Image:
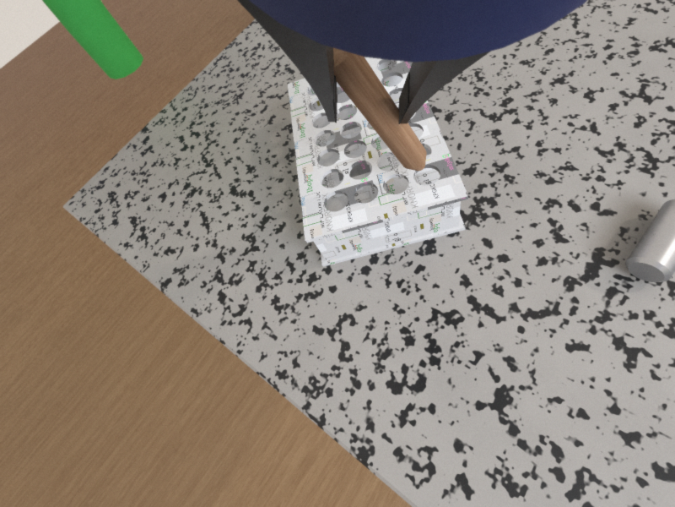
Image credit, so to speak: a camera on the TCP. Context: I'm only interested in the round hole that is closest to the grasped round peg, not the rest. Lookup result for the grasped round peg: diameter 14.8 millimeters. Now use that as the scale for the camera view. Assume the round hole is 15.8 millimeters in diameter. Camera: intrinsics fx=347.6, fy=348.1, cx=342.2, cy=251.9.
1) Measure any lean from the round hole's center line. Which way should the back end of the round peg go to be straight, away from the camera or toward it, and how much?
Away from the camera, 2 degrees.
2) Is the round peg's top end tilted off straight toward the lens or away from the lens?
Toward the lens, 2 degrees.
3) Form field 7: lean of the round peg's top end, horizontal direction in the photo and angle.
Left, 20°
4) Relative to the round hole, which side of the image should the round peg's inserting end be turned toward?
Left
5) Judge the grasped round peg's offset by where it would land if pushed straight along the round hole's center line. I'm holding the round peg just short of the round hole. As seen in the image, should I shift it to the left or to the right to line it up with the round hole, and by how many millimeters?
To the right, 3 mm
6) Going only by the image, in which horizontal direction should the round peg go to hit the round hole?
Rightward
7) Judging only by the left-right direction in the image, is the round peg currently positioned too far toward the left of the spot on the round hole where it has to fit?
Yes
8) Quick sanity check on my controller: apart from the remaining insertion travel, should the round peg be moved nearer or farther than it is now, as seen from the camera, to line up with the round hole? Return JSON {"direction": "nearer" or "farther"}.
{"direction": "farther"}
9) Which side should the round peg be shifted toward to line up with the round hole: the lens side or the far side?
the far side
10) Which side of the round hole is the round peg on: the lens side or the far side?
the lens side
